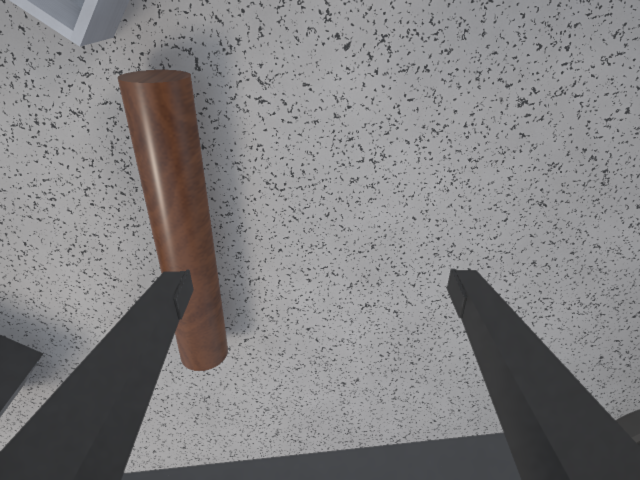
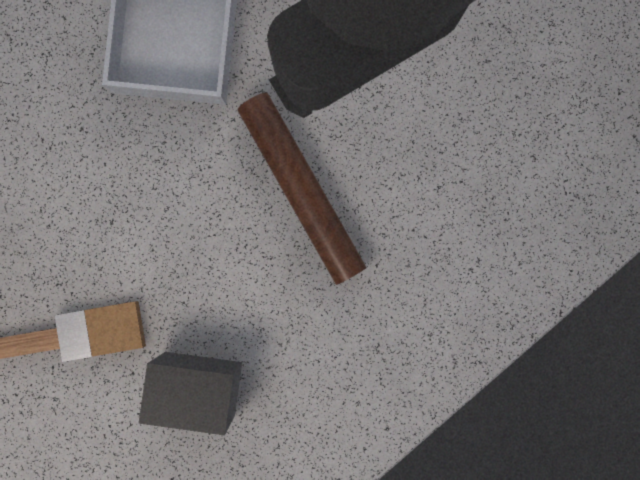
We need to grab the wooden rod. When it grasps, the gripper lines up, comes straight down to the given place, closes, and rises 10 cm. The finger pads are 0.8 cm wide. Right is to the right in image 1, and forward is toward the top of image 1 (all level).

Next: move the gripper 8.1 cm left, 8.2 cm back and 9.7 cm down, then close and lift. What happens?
It's held firmly, and lifts cleanly.

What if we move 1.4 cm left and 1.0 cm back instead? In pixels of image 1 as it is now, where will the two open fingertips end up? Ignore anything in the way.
[154, 303] and [400, 302]

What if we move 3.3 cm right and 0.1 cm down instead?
[292, 278] and [547, 277]

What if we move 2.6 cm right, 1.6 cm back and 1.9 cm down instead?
[279, 283] and [496, 282]
